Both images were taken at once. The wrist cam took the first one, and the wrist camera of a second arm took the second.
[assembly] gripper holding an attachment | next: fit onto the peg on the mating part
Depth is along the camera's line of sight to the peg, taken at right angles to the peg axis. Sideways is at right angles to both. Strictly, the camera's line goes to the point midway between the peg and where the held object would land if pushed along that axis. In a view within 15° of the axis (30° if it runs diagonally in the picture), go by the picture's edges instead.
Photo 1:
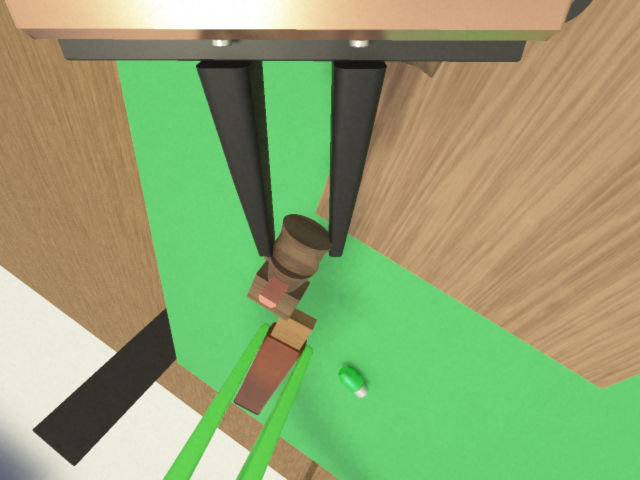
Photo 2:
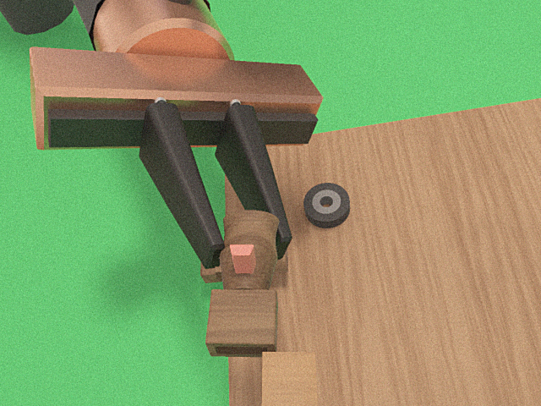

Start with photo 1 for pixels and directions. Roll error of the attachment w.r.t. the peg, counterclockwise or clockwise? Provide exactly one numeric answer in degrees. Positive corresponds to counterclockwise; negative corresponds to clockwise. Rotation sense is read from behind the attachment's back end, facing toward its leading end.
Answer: -3
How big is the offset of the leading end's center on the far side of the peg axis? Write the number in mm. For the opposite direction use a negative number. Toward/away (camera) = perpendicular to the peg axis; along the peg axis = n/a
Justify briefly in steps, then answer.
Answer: Photo 1: leading end at (272, 300), peg at (299, 316)
Photo 2: leading end at (241, 350), peg at (288, 355)
Let g be the gap along the axis, d the offset away from photo 1's camera, and s the offset to the right in photo 1
s ≈ -14.8 mm
In photo 1 it looks 0.0 mm out along the axis: 0.55 g + 0.83 d + 0.06 s = 0.0
In photo 2 it looks 1.6 mm out along the axis: 0.94 g - 0.34 d - 0.01 s = 1.6
Solving: g = 1.6 mm, d = 0.0 mm
=> 0.0
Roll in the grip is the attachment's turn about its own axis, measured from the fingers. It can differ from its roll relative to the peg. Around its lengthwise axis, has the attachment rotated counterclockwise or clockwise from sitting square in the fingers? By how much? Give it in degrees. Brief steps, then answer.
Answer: Across its leading end, its midline runs from (252, 288) to (292, 312)
Square in the fingers, that would run from (249, 295) to (294, 304)
So it's rolled about 23° clockwise
=> clockwise, 23°
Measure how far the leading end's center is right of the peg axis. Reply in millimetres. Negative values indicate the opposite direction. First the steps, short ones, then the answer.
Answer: Leading end at (272, 300), peg at (299, 316)
Gap along the axis ≈ 1.5 mm
Pushed straight on, it lands at (271, 301)
Its miss has a component of 31.7 px left
Scale that way ≈ 2.15 px/mm
Offset = 31.7 / 2.15 = 14.7 mm
=> -14.7
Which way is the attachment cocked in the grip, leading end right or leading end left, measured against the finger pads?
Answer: left
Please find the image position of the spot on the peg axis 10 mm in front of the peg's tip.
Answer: (305, 305)
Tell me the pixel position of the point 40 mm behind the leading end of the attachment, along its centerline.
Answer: (300, 247)
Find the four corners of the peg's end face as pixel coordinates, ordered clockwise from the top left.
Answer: (286, 303), (317, 319), (312, 330), (281, 313)
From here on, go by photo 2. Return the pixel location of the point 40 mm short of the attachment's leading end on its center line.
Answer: (249, 243)
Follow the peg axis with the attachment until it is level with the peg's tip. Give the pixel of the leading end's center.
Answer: (241, 355)
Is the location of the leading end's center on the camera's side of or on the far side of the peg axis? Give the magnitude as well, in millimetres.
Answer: far side, 0.3 mm
